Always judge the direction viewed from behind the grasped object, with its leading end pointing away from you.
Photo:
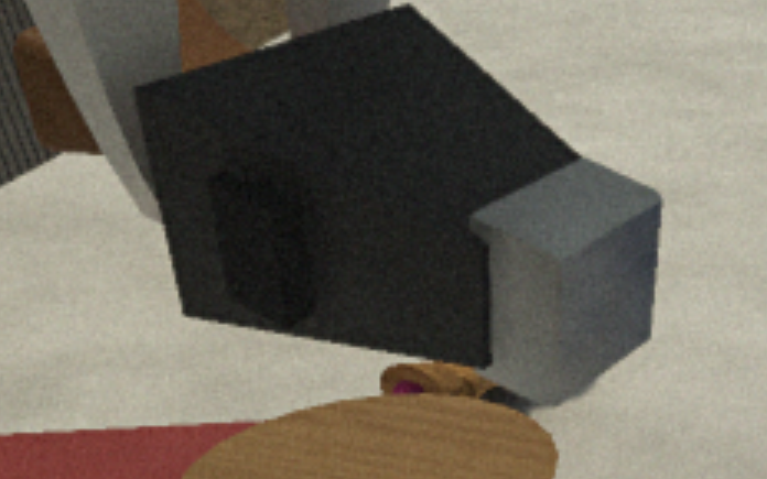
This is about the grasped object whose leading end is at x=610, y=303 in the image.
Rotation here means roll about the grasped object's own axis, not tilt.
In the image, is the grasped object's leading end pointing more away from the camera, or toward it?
toward
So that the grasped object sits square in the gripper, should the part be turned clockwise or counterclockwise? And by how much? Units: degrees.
counterclockwise, 4 degrees
